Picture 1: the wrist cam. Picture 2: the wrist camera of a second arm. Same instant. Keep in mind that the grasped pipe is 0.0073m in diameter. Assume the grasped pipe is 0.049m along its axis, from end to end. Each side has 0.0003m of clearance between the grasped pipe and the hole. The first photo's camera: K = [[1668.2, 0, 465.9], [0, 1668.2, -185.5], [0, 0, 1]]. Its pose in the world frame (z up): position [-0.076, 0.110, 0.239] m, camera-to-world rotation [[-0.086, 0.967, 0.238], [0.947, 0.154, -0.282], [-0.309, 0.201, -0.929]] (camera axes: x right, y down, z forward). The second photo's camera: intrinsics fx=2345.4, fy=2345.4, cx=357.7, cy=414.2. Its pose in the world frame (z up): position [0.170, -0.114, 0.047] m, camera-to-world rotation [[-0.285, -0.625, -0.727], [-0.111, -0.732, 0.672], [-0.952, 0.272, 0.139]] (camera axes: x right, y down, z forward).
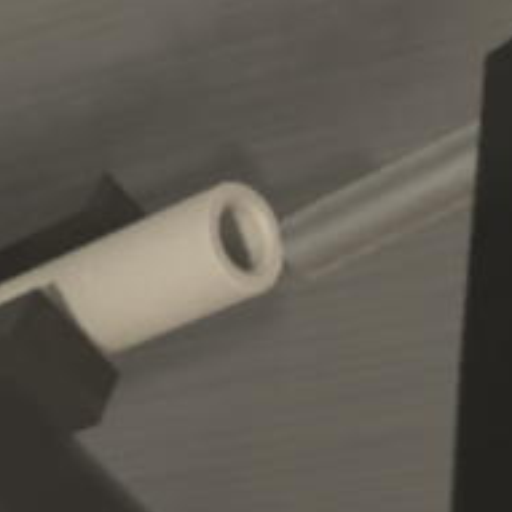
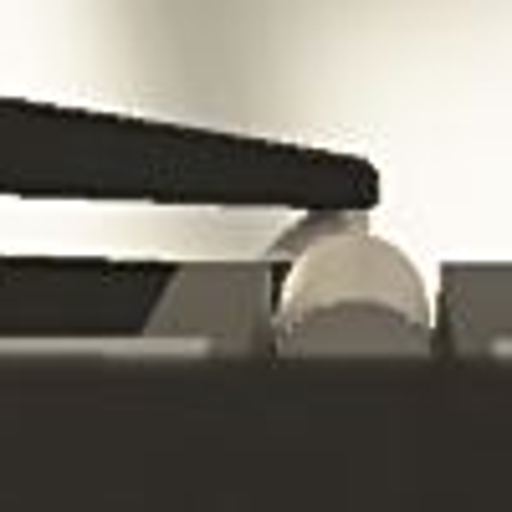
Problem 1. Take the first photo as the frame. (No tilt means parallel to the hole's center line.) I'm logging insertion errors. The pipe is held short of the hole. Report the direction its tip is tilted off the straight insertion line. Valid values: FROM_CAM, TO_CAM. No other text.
TO_CAM
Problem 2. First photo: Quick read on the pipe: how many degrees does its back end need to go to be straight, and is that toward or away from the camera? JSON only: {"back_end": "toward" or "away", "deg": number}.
{"back_end": "toward", "deg": 5.6}
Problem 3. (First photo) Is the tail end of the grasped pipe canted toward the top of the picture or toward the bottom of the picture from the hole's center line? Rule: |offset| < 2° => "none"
up
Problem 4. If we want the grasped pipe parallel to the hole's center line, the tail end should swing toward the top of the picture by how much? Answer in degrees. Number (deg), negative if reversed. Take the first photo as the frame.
-2.8
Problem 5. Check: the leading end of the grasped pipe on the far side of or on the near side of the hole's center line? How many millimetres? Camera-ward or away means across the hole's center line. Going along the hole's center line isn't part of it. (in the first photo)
6.4 mm to the near side
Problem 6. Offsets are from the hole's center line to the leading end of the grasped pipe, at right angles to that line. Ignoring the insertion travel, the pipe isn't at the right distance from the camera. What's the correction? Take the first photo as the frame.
Move it farther from the camera.
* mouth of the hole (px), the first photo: (246, 235)
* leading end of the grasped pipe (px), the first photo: (300, 247)
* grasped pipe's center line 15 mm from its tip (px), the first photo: (408, 194)
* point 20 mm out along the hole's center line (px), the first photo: (376, 179)
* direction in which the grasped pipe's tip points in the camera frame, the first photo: [-0.81, 0.47, 0.34]
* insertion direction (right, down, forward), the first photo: [-0.79, 0.43, 0.44]
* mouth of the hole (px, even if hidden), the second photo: (355, 305)
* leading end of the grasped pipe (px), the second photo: (279, 288)
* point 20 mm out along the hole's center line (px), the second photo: (355, 273)
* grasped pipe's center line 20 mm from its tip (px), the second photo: (307, 258)
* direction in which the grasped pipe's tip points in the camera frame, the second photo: [-0.11, 0.21, -0.97]
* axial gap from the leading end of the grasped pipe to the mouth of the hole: 11.6 mm
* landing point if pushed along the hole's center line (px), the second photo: (275, 307)
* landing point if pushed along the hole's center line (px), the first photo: (224, 279)
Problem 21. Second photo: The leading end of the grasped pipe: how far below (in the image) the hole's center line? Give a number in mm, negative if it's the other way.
0.2
